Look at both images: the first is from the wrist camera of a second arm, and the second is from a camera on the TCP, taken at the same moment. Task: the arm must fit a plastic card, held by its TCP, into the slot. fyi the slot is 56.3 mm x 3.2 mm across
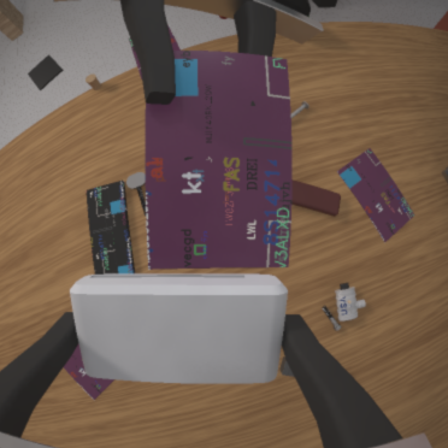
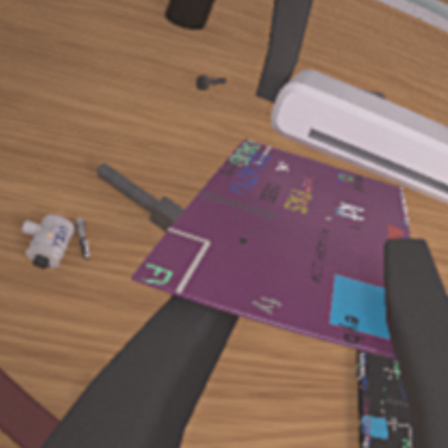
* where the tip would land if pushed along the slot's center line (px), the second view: (323,163)
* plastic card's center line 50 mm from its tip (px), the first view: (220,134)
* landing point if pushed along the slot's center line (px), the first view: (220,270)
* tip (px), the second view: (323,164)
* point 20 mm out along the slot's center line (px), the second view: (392,187)
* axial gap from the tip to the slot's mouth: 1 mm
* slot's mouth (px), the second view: (389,165)
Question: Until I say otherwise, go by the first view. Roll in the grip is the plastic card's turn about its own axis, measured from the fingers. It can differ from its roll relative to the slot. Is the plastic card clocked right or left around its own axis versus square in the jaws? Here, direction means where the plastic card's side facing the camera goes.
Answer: left
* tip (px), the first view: (220,267)
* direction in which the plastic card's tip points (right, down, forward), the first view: [0.01, 0.95, 0.30]
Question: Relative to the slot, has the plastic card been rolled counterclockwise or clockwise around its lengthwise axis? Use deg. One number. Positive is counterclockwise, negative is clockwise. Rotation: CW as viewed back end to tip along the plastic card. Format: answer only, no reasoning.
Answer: +5
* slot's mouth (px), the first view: (164,276)
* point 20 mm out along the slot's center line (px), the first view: (162,219)
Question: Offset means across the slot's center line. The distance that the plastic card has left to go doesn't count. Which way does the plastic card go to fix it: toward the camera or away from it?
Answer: Toward the camera, 7 mm.
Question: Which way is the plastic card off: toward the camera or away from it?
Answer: Away from the camera, 7 mm.
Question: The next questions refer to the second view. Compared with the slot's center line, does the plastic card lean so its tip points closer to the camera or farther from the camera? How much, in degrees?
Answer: 0°
